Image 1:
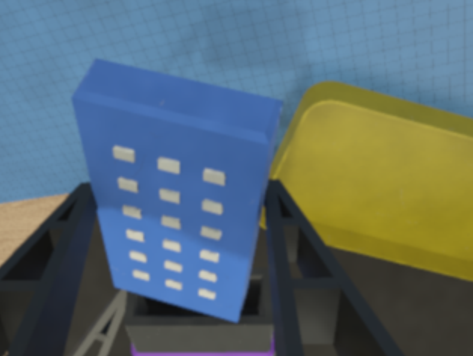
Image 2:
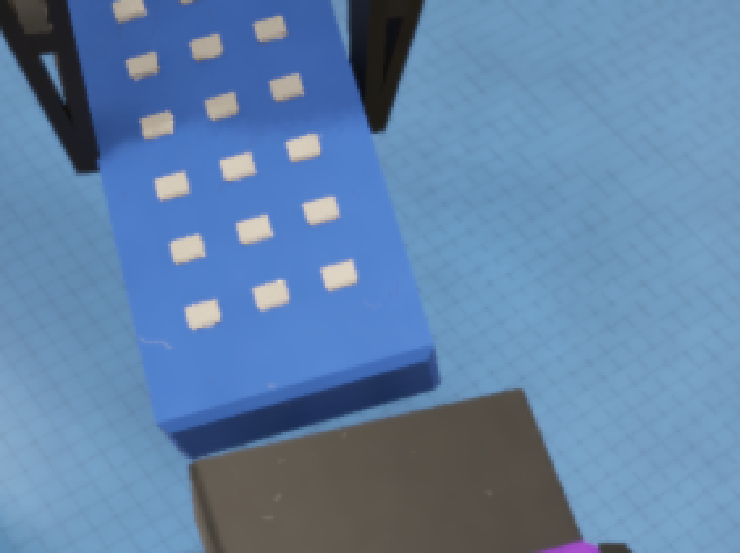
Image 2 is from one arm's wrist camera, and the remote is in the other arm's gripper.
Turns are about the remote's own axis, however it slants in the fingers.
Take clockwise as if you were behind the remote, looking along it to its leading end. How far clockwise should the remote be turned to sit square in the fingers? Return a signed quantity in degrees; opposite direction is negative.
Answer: -16
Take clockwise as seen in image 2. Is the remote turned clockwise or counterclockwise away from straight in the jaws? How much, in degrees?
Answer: Counterclockwise, 16°
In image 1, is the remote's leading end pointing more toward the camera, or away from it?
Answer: Away
